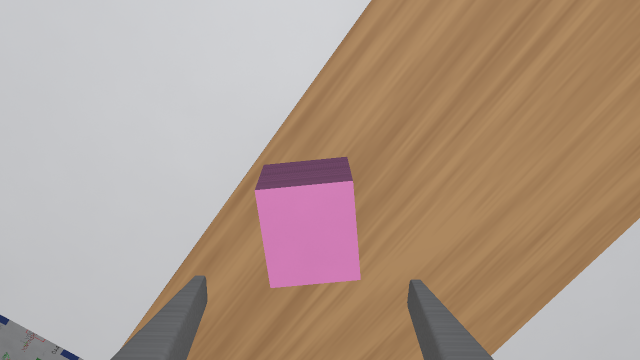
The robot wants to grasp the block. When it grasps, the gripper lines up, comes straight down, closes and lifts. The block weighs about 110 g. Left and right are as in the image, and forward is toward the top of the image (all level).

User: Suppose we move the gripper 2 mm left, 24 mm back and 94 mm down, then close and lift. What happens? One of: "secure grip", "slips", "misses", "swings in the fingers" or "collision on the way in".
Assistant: secure grip
